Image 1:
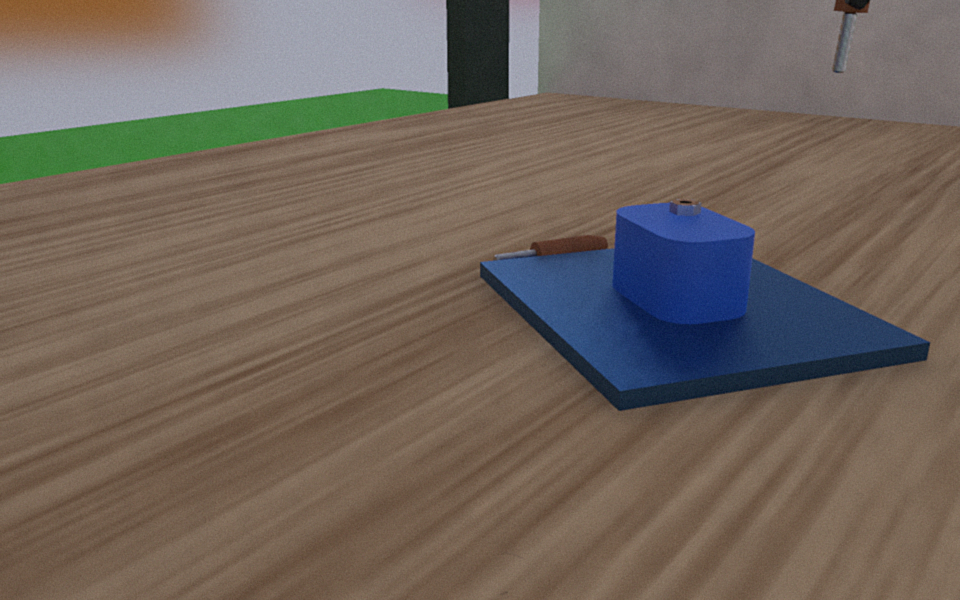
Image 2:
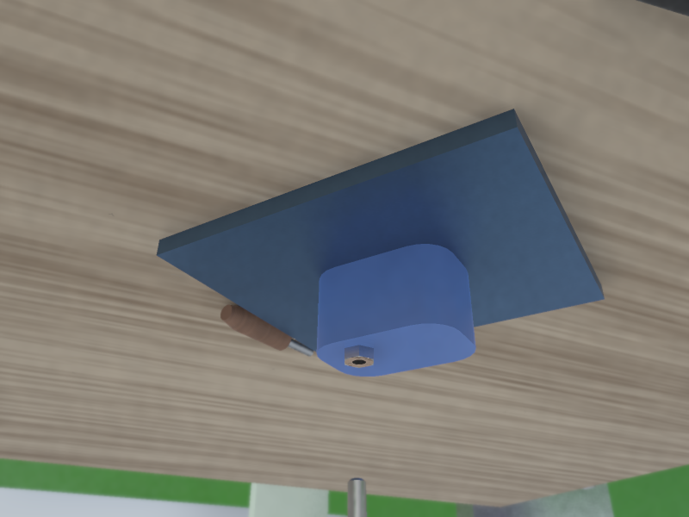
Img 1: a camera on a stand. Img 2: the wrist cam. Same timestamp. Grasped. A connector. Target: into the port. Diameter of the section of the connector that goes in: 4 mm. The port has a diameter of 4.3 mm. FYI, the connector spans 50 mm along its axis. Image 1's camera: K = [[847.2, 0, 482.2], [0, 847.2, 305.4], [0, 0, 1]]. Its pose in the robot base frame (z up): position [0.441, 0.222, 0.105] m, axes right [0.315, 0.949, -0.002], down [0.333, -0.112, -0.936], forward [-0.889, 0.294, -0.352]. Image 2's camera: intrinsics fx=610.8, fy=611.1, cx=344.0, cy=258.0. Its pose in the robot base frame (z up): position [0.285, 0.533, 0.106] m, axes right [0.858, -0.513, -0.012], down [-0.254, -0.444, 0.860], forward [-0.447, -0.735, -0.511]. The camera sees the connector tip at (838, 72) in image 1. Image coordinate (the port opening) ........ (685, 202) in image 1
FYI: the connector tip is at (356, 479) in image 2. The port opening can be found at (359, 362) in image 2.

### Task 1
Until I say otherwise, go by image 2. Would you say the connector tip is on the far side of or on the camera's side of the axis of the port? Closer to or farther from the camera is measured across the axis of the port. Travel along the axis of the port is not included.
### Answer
camera's side
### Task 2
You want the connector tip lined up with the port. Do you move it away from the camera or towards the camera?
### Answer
away
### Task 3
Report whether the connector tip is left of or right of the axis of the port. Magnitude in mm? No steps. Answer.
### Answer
0.6 mm left
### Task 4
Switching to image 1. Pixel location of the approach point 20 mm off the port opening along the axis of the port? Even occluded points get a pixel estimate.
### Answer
(690, 143)
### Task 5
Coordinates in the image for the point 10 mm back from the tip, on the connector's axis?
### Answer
(844, 39)
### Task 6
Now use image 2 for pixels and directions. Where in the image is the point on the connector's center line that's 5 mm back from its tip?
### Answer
(357, 504)
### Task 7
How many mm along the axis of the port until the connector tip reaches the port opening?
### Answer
43.4 mm
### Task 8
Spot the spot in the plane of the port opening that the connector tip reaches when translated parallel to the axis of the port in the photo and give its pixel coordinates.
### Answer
(357, 299)
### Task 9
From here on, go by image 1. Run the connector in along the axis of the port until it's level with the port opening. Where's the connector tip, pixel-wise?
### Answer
(819, 207)
